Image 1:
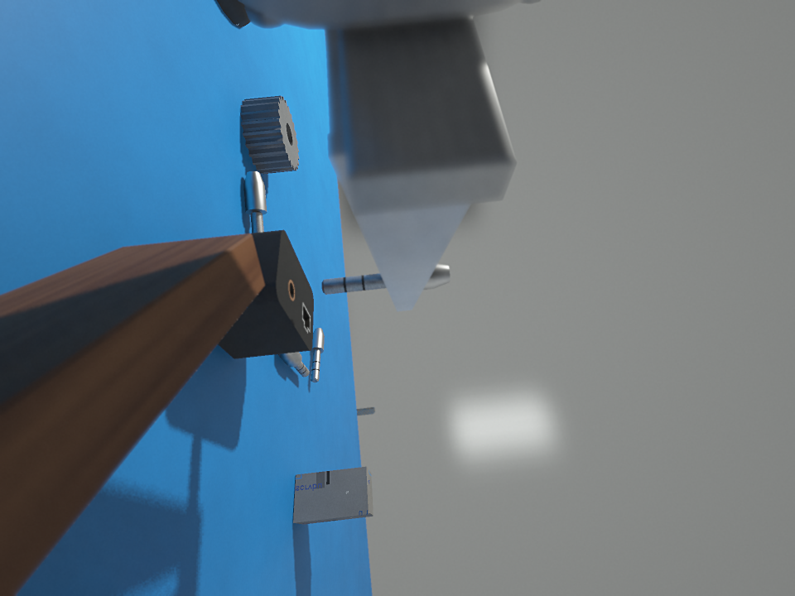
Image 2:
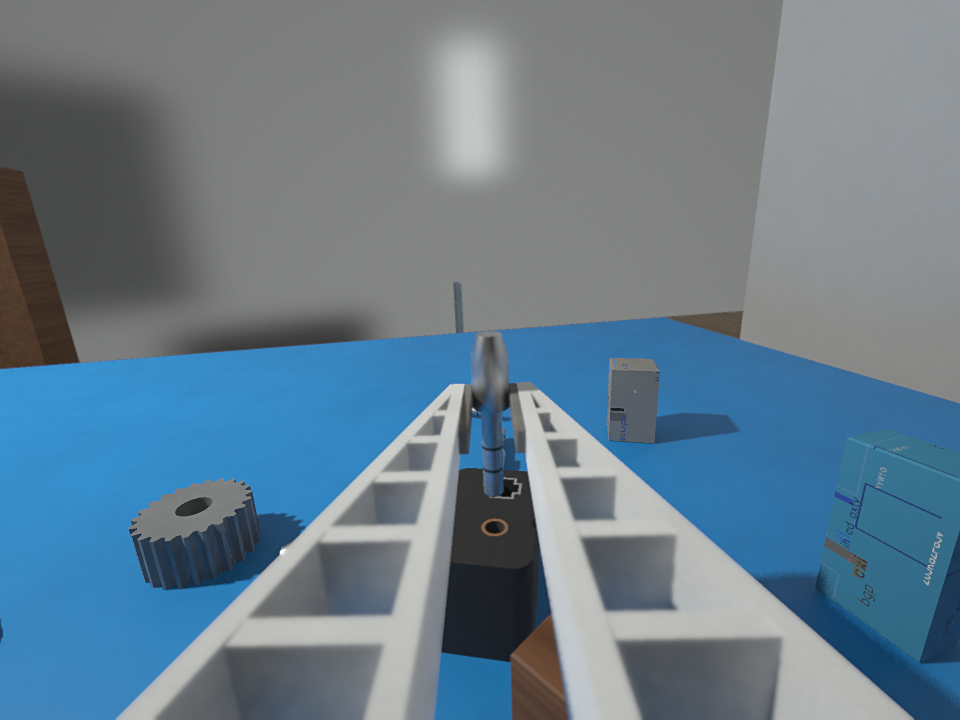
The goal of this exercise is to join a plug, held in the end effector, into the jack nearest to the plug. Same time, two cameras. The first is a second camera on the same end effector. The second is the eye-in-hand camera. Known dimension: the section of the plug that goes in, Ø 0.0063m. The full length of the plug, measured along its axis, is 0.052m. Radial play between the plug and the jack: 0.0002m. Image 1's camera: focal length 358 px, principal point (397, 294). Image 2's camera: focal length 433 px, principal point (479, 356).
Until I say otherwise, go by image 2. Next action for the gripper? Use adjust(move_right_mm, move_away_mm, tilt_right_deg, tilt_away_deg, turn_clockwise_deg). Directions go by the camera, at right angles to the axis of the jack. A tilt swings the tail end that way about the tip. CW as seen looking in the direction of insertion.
adjust(-0.1, 0.0, 0, 0, 0)
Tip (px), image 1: (322, 287)
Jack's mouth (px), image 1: (291, 290)
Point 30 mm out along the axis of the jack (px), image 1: (364, 282)
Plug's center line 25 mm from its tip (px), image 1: (382, 280)
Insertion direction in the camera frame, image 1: [-0.99, 0.11, -0.01]
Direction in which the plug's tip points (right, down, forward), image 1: [-0.99, 0.11, -0.02]
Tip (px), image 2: (493, 493)
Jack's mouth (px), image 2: (494, 527)
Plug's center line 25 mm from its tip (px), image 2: (491, 421)
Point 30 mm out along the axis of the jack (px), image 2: (492, 444)
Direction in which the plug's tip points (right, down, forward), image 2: [0.04, 0.96, 0.27]
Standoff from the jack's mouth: 12.9 mm
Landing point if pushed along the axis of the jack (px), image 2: (494, 527)
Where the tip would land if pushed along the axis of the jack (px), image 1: (291, 290)
